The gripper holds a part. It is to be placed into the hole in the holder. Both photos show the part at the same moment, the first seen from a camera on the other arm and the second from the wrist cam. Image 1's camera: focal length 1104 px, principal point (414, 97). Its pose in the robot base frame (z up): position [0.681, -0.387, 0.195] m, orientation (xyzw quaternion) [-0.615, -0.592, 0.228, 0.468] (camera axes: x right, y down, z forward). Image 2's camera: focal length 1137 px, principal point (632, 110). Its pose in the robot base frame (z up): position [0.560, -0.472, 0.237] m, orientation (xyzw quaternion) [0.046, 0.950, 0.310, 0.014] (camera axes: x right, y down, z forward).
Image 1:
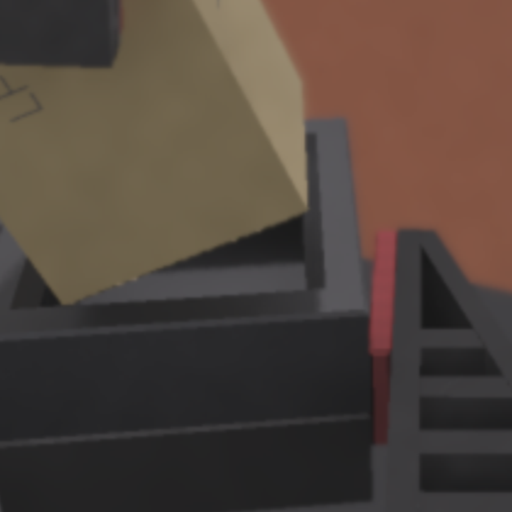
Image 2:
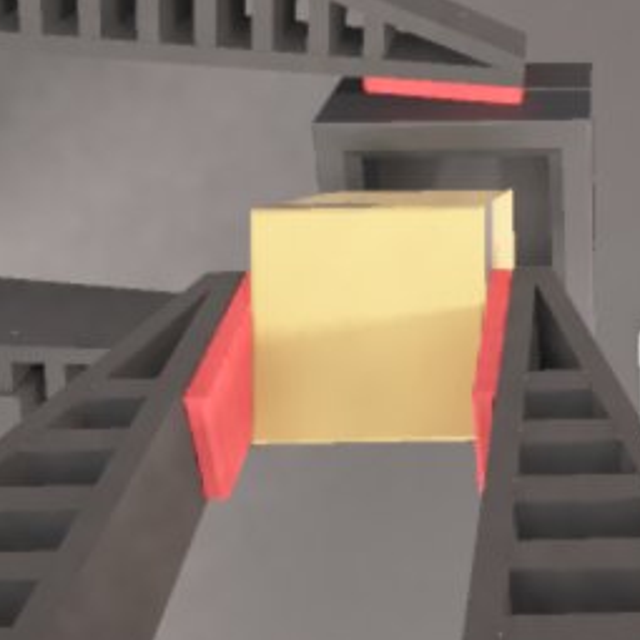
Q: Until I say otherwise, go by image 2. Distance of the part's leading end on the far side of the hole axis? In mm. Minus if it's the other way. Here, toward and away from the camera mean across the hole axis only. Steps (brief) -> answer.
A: Image 2: leading end at (422, 281), hole at (459, 247)
Image 1: leading end at (195, 187), hole at (181, 210)
Let g be the gap along the axis, d the offset away from image 2's camera, and s the offset to the right in image 2
s ≈ -3.2 mm
In image 2 it looks 5.2 mm out along the axis: 0.47 g + 0.88 d + 0.02 s = 5.2
In image 1 it looks 1.9 mm out along the axis: 0.83 g - 0.24 d + 0.5 s = 1.9
Solving: g = 5.2 mm, d = 3.2 mm
So: 3.2

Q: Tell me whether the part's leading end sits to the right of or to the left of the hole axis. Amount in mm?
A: 3.2 mm left

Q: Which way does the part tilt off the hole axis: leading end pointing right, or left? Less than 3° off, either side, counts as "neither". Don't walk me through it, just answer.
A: right

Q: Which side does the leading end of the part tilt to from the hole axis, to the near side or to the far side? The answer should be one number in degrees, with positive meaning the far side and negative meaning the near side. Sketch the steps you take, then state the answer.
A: Leading end at (422, 281)
30 mm back along its center line: (372, 321)
If it were straight, that would be at (378, 428)
The difference has a component of 89.8 px to the near side
At about 8.56 px/mm, that's 89.8 / 8.56 = 10.5 mm
Its tail end leans asin(10.5 / 30) = 20° that way, so its leading end points to the far side
So: 20

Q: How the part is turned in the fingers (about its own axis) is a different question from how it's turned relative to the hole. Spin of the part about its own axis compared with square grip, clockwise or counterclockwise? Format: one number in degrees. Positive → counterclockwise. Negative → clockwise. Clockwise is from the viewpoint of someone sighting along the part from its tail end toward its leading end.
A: 0

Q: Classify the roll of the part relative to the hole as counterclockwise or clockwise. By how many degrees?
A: 0°

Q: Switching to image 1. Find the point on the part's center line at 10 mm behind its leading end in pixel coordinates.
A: (143, 102)

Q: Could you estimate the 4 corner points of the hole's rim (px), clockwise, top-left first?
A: (77, 154), (300, 142), (305, 277), (35, 294)

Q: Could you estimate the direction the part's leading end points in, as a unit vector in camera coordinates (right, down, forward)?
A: [0.36, 0.80, 0.49]

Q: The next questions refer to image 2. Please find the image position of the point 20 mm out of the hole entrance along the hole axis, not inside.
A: (438, 329)

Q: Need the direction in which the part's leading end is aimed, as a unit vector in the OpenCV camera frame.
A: [-0.02, 0.02, 1.00]

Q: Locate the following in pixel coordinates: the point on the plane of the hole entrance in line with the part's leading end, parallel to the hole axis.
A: (428, 262)

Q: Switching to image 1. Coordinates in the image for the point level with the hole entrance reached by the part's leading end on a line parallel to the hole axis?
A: (200, 233)

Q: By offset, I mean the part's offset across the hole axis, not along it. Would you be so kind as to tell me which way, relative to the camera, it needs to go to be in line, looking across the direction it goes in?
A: Away from the camera

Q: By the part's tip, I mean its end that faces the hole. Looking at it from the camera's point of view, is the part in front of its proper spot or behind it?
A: front

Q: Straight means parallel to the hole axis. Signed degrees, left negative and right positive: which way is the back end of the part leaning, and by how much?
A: -21°

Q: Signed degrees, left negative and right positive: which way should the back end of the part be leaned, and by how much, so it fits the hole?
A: +21°
